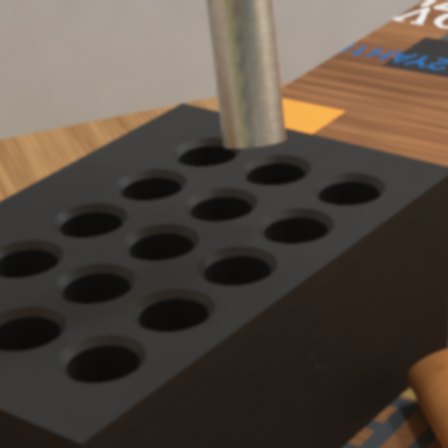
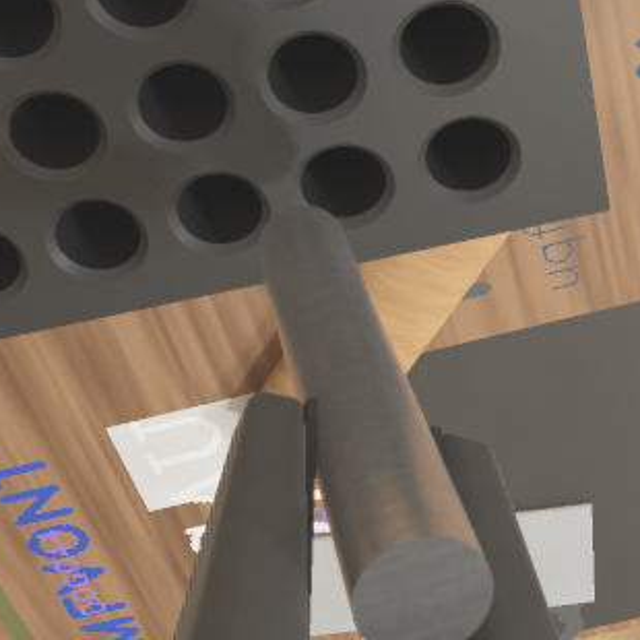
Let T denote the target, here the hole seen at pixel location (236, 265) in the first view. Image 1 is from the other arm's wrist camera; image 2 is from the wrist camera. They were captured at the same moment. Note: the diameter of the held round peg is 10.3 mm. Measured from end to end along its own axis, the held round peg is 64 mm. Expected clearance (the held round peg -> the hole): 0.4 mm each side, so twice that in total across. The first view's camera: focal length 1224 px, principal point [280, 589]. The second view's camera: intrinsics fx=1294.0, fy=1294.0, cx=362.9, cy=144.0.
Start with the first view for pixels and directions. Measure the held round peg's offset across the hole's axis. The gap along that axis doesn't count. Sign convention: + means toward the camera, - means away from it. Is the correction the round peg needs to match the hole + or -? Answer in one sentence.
The correction is +.
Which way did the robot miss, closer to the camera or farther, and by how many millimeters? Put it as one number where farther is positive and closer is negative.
+11.3 mm
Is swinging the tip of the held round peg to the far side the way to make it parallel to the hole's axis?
Yes
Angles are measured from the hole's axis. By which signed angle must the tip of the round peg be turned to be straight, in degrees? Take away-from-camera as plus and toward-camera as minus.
+15°
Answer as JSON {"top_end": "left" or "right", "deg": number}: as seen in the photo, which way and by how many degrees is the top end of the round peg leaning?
{"top_end": "left", "deg": 2}
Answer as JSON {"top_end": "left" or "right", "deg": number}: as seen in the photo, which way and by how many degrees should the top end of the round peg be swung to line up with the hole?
{"top_end": "right", "deg": 2}
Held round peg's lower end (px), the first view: [254, 142]
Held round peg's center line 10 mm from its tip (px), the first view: [247, 76]
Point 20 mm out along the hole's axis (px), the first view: [226, 146]
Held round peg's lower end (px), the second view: [301, 246]
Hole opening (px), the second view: [219, 214]
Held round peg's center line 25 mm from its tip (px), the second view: [335, 345]
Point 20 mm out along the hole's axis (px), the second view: [212, 314]
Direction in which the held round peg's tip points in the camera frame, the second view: [-0.18, -0.32, 0.93]
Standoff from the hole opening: 15.6 mm
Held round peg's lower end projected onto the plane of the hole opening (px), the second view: [299, 172]
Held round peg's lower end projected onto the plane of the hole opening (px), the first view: [261, 232]
